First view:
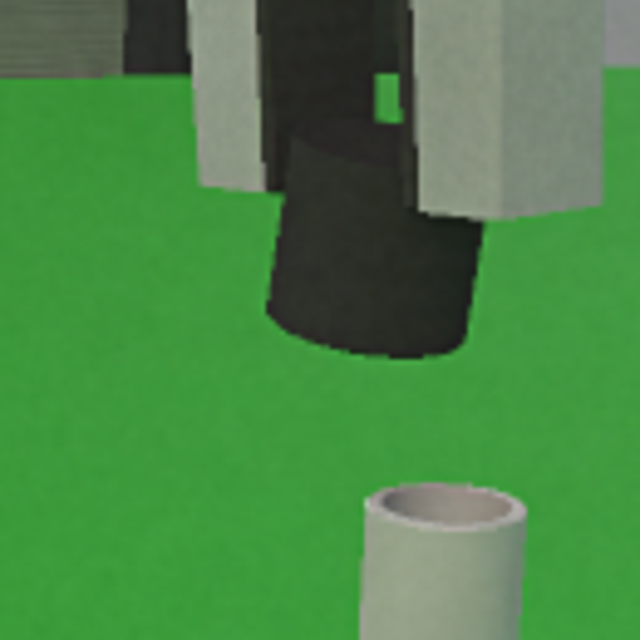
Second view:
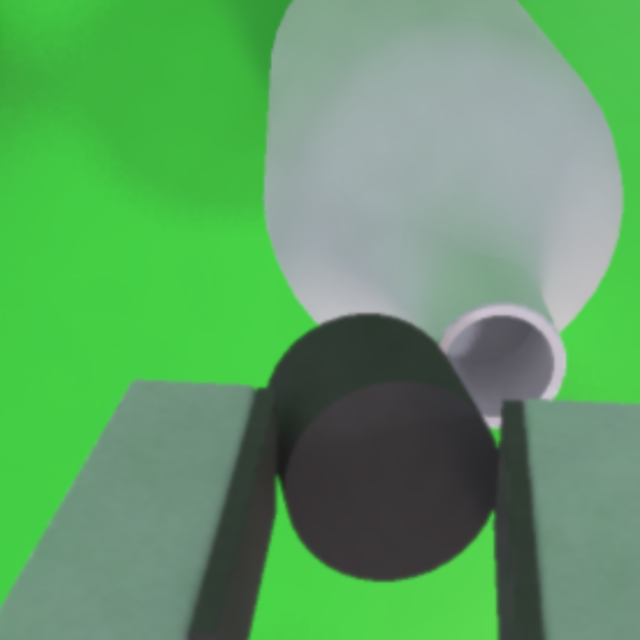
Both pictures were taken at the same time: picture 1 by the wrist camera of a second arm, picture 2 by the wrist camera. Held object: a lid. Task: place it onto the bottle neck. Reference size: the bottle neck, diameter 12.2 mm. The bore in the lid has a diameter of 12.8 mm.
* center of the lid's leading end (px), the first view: (365,326)
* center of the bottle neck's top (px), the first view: (447,504)
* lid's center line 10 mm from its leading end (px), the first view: (384,206)
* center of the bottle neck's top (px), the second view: (499,367)
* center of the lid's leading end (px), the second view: (361,404)
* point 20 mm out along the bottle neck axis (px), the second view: (532,469)
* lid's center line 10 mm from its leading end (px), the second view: (382,455)
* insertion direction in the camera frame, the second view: [-0.11, -0.35, 0.93]
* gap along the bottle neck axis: 11.2 mm
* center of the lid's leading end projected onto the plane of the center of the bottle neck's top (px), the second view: (355,351)
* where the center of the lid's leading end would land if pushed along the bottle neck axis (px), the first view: (358,461)
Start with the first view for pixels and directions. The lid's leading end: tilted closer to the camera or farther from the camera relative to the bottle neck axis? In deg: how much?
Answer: farther, 4°
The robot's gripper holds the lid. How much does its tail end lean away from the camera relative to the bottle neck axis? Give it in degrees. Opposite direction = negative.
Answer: -4
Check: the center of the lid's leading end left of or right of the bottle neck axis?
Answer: left
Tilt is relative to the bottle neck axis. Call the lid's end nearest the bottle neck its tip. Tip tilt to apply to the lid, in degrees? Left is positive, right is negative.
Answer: -6°
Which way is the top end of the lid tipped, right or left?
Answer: It's tipped right.
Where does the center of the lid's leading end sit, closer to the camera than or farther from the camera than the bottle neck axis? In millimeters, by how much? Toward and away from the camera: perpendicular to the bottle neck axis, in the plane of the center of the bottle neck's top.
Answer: farther, 10.9 mm
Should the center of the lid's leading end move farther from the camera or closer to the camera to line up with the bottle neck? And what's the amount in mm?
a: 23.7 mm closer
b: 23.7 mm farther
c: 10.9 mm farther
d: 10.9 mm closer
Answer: d
